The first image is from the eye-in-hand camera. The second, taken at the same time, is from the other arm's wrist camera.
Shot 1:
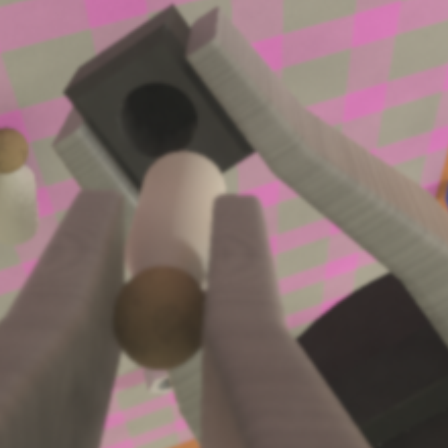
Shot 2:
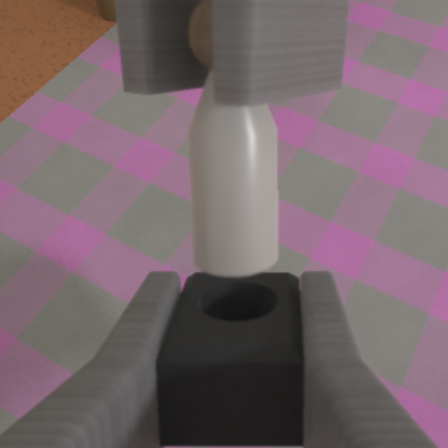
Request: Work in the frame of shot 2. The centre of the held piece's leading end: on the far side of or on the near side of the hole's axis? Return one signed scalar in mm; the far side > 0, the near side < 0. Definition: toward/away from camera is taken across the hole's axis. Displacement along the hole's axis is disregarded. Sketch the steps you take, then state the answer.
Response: Shot 2: leading end at (235,260), hole at (238,300)
Shot 1: leading end at (184,188), hole at (157,120)
Let g be the gap along the axis, d the offset away from shot 2's camera, and s the offset to the right in shot 2
s ≈ -0.3 mm
In shot 2 it looks 5.9 mm out along the axis: 0.88 g + 0.47 d = 5.9
In shot 1 it looks 6.9 mm across the axis (right is positive): -0.83 d + 0.56 s = 6.9
Solving: g = 11.3 mm, d = -8.5 mm
Final answer: -8.5
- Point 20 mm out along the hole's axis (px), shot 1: (143,171)
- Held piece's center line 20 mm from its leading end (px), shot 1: (172,256)
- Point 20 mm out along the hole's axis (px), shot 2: (236,187)
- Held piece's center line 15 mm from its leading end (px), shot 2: (233,163)
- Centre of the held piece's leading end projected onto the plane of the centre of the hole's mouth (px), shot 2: (237,327)
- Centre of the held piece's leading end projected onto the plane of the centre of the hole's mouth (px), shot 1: (189,159)
